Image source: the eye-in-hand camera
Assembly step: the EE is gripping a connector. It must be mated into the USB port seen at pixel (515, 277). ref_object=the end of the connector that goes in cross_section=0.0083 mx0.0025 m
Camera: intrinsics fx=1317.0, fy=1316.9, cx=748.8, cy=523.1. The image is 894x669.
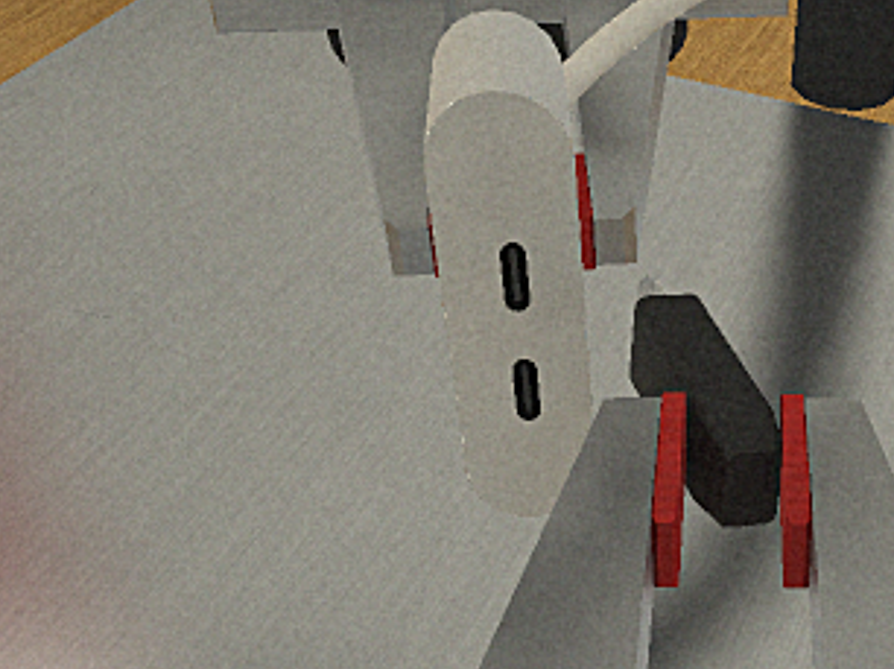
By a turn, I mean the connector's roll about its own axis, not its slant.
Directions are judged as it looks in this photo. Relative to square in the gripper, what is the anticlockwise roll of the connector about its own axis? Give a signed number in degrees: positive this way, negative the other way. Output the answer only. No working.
-7
